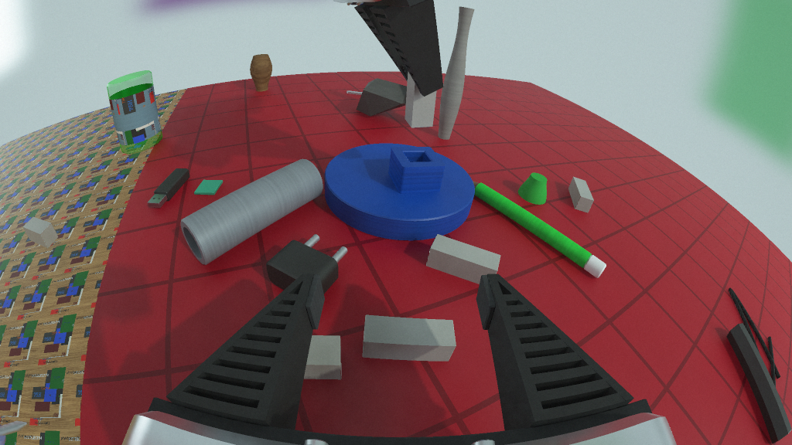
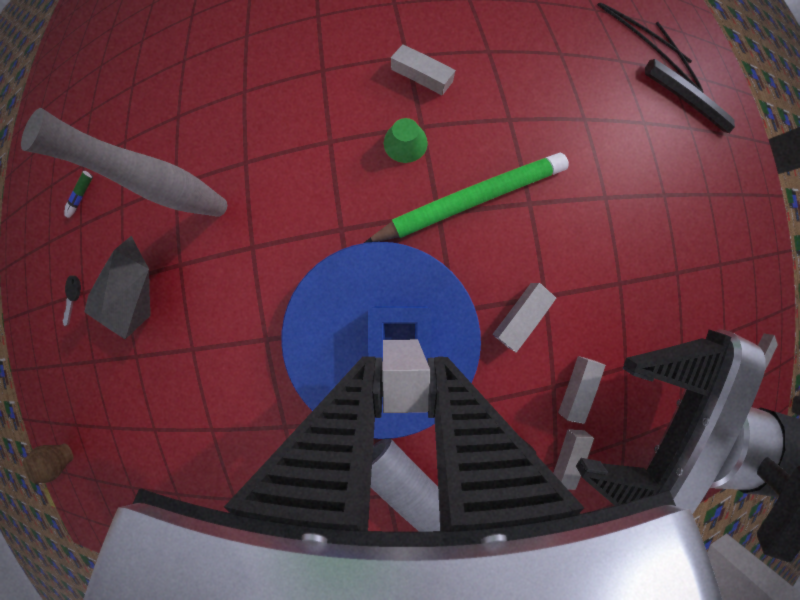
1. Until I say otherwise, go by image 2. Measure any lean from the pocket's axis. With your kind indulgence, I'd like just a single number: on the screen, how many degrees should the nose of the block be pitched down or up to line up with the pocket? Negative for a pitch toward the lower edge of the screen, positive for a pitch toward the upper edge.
-5°
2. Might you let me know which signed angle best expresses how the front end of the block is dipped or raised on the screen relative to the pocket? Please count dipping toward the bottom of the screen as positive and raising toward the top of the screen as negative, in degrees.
-5°
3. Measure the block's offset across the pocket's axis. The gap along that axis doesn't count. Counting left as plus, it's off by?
-0.7 mm
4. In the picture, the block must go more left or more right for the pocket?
More left
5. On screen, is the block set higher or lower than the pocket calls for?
lower
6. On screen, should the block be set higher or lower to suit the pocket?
higher
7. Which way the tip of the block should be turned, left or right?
It should be turned to the right.
